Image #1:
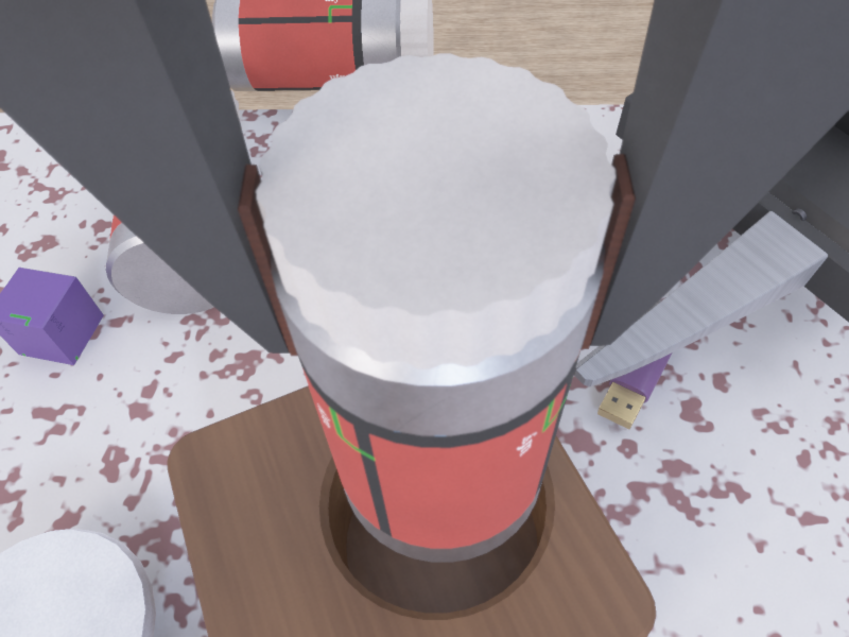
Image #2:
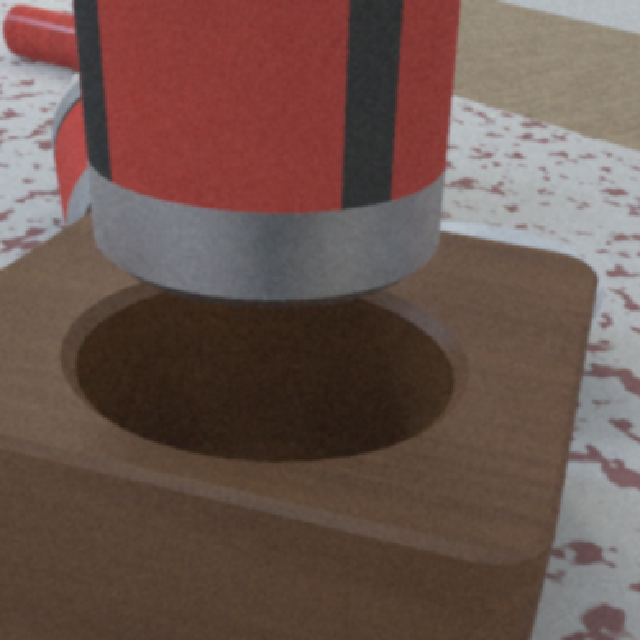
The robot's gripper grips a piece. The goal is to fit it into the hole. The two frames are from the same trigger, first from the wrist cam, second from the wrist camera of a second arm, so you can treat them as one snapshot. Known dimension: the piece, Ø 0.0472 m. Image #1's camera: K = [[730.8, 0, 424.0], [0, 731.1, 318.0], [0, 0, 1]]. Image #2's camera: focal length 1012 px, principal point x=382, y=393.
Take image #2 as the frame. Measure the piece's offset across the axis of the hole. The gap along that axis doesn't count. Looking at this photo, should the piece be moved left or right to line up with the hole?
It should be moved right.

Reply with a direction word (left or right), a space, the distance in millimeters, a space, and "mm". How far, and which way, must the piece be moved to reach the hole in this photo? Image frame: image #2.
right 0.8 mm

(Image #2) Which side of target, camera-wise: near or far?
Near.

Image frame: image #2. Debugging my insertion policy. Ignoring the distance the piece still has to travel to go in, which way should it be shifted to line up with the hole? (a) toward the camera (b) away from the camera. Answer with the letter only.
b

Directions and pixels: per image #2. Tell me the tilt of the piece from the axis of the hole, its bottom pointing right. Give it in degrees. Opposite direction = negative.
2

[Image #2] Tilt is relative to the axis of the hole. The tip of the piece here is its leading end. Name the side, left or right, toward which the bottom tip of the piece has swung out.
right
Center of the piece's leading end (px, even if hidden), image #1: x=441, y=463
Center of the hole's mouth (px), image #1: x=436, y=496
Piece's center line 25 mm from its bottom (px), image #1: x=440, y=418
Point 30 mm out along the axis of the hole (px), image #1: x=430, y=446
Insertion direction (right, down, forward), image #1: [0.06, 0.57, 0.82]
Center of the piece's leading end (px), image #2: x=269, y=240
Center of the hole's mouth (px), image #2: x=270, y=348
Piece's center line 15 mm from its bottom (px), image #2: x=269, y=134
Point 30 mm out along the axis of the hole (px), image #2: x=279, y=154
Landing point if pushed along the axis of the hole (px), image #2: x=264, y=355
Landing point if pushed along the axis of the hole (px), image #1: x=444, y=492
